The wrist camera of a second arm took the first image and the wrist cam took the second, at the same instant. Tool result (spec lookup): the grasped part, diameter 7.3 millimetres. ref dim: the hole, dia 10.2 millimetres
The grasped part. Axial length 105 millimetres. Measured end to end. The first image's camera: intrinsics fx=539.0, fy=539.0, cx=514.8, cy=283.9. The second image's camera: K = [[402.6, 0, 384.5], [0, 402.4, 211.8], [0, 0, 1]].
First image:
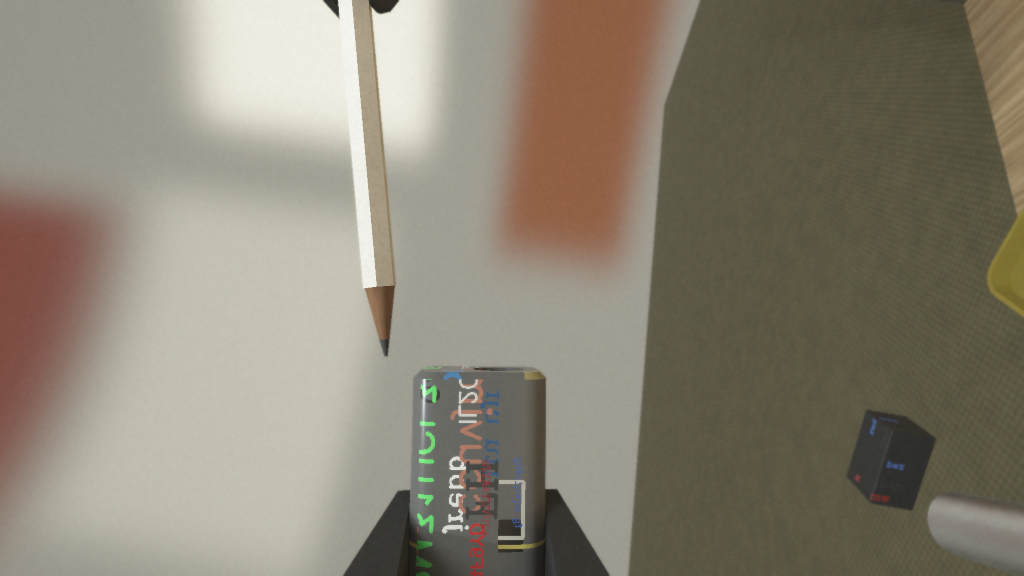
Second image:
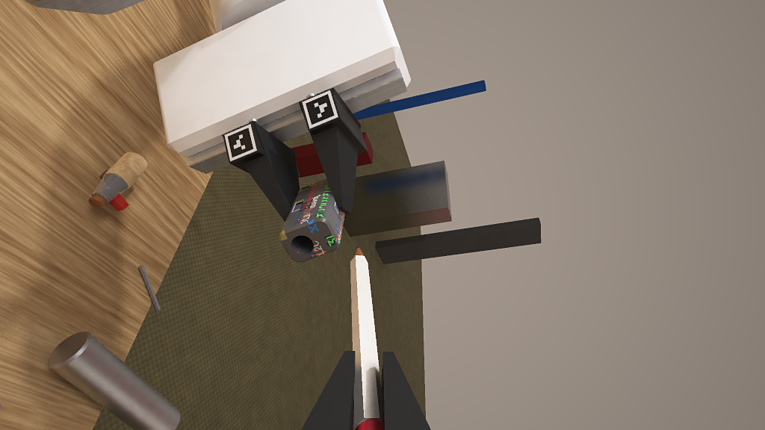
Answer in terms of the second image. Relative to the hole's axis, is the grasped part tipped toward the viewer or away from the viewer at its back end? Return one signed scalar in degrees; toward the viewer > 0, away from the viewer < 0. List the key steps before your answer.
If it were straight, the grasped part would be seen about 32° from end-on
It's seen about 27° from end-on
Its back end leans 32 - 27 = 5° toward the viewer, so its leading end points away from the viewer
Answer: 5

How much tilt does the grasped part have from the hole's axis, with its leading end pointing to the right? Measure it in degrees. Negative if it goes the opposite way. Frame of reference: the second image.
-3

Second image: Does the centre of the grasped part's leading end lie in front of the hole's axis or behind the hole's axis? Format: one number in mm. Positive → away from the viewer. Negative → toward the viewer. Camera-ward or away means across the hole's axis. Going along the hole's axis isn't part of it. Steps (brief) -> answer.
The second image: leading end at [358, 246], hole at [302, 245]
The first image: leading end at [386, 356], hole at [498, 369]
Let g be the gap along the axis, d the offset away from the second image's camera, and s the offset to the right in the second image
s ≈ 24.5 mm
In the second image it looks -6.5 mm out along the axis: 0.55 g + 0.83 d - 0.1 s = -6.5
In the first image it looks 2.4 mm out along the axis: 1.0 g + 0.06 d + 0.04 s = 2.4
Solving: g = 1.8 mm, d = -6.1 mm
Answer: -6.1

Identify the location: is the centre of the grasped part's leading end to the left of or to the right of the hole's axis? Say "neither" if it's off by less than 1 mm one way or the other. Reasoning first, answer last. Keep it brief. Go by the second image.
Leading end at [358, 246], hole at [302, 245]
Gap along the axis ≈ 1.8 mm
Pushed straight in, it lands at [358, 244]
Its miss has a component of 54.5 px to the right
Scale that way ≈ 2.22 px/mm
Offset = 54.5 / 2.22 = 24.5 mm
Answer: right
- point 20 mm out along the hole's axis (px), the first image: [499, 268]
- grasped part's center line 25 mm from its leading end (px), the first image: [375, 239]
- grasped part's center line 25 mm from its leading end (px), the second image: [359, 275]
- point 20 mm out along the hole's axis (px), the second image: [294, 270]
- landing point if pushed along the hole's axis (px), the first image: [385, 365]

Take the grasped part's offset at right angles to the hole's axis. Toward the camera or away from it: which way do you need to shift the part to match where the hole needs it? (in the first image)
Toward

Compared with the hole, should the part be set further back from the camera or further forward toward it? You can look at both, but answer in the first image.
Further forward

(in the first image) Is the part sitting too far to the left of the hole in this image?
Yes

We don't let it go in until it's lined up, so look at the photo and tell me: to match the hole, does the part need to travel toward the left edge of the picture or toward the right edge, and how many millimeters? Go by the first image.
Toward the right edge, 22.8 mm
